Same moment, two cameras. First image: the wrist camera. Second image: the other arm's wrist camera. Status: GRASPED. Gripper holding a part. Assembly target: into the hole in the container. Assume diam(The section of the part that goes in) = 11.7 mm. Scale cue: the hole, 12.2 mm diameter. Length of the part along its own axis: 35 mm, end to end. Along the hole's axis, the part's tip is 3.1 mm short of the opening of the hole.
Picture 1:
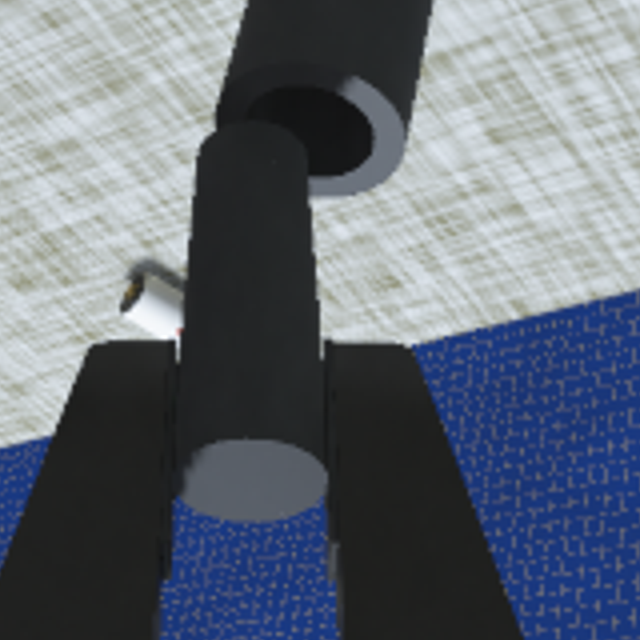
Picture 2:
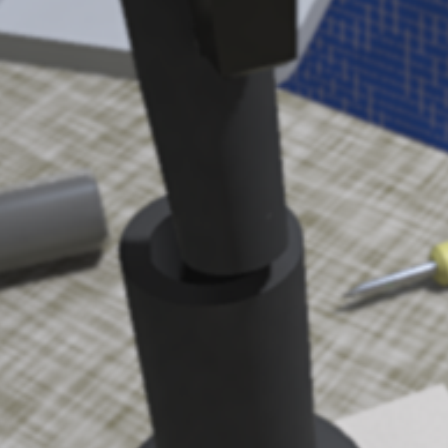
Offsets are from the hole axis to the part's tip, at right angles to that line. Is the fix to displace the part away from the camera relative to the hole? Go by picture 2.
Yes
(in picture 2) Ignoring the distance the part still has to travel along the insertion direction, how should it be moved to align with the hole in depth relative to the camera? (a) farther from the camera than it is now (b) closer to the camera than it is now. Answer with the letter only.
a
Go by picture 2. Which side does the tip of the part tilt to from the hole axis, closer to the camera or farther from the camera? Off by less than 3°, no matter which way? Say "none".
closer
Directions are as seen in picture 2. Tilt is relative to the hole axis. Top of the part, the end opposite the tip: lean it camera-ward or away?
Camera-ward
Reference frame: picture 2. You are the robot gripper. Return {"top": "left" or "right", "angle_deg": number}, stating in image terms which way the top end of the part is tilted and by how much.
{"top": "left", "angle_deg": 3}
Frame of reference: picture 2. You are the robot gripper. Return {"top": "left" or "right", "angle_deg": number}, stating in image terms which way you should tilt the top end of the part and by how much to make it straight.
{"top": "right", "angle_deg": 3}
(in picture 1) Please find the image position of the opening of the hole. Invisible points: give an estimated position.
[309, 132]
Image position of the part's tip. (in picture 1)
[251, 158]
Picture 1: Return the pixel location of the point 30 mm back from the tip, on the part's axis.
[250, 433]
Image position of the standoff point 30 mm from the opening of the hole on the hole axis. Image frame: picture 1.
[245, 397]
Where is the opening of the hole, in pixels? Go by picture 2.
[211, 242]
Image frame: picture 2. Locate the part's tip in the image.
[235, 245]
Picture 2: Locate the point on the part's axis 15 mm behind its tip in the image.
[210, 97]
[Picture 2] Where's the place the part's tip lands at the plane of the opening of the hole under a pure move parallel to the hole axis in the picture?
[238, 270]
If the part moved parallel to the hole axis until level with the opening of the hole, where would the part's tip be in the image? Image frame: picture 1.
[258, 134]
